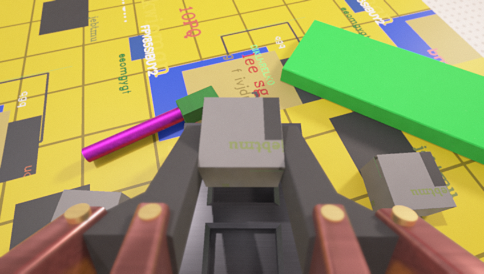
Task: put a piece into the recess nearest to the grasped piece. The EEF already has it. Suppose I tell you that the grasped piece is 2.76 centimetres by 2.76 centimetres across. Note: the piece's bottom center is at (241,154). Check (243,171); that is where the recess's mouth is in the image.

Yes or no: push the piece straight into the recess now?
Yes. It's lined up and straight, so slide it straight in.
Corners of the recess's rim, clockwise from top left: (214,144), (271,144), (275,201), (211,201)
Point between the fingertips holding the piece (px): (241,140)
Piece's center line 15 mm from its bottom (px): (241,137)
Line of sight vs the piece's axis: 25°
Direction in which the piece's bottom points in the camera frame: [0.01, 0.48, 0.88]
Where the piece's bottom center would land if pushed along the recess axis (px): (242,171)
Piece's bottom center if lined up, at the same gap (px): (243,153)
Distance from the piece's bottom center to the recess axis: 1 mm
